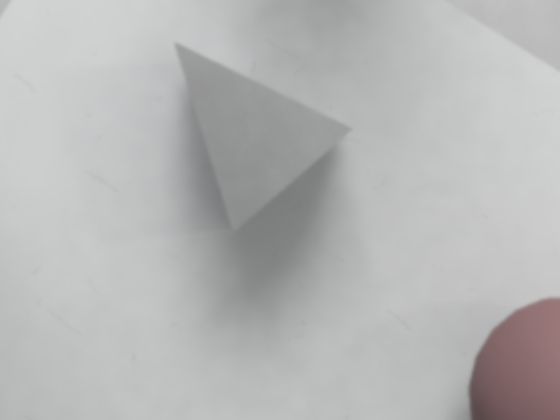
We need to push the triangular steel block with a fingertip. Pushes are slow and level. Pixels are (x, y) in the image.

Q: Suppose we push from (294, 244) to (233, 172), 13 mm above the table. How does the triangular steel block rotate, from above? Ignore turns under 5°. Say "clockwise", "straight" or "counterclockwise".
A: clockwise
